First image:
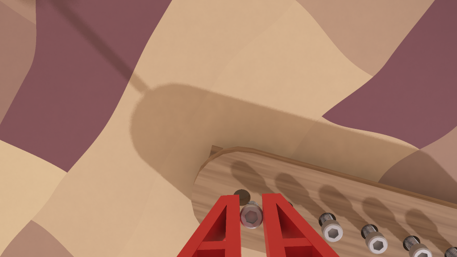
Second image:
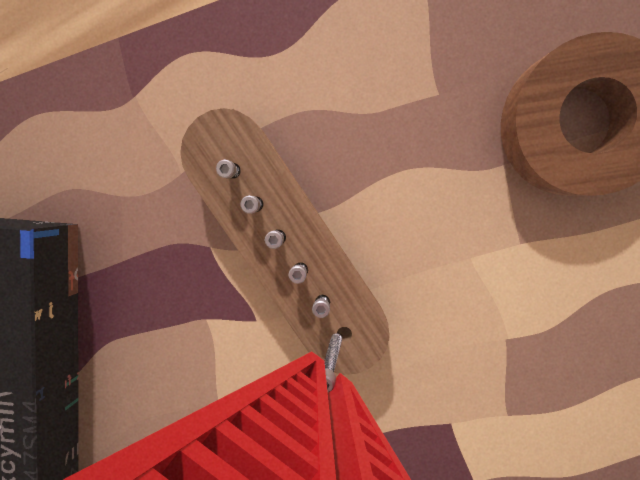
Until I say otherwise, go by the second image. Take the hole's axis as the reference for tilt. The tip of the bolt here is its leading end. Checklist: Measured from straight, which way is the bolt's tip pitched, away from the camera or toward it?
The tip is pitched 14° toward the camera.

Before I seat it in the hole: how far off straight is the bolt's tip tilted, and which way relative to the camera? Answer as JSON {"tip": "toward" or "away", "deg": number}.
{"tip": "toward", "deg": 14}

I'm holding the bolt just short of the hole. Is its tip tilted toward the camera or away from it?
Toward the camera.

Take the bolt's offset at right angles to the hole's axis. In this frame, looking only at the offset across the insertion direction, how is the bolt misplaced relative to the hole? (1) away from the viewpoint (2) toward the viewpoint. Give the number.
2

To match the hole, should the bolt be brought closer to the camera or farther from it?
Farther

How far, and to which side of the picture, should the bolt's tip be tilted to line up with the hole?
7° to the left

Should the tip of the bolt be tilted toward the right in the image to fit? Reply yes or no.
no

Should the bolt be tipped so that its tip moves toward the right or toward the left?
Its tip should move toward the left.

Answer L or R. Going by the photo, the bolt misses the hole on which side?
L
